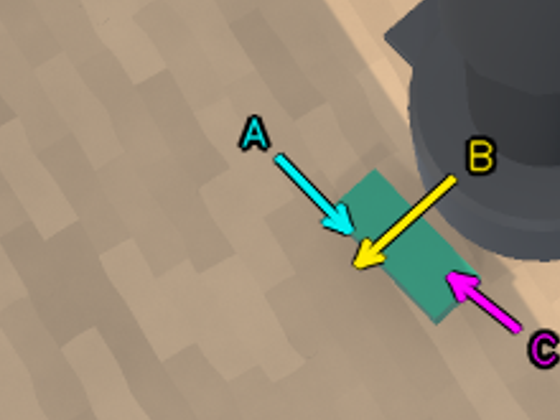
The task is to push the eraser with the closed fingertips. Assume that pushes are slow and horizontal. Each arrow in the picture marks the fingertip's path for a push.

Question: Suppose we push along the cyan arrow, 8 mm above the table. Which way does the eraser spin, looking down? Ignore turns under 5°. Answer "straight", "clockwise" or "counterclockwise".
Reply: counterclockwise
